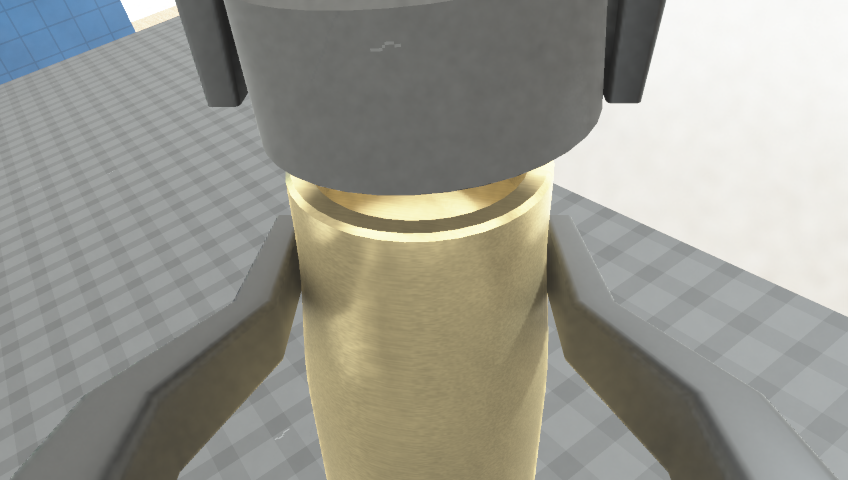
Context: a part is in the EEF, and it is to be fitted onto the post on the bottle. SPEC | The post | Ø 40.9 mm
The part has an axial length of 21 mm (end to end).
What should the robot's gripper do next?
Swing the part's back end 4° right and 3° closer to the camera, pivoting on its leading end. Shift the part 1.7 mm left and 3.9 mm farther from the camera. Then push it straight on.
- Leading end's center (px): (429, 108)
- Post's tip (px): (419, 155)
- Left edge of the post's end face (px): (291, 160)
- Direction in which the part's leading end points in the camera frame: [0.10, 0.82, 0.57]
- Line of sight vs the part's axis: 66°
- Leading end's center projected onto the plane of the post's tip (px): (430, 169)
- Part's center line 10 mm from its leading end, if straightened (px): (427, 38)
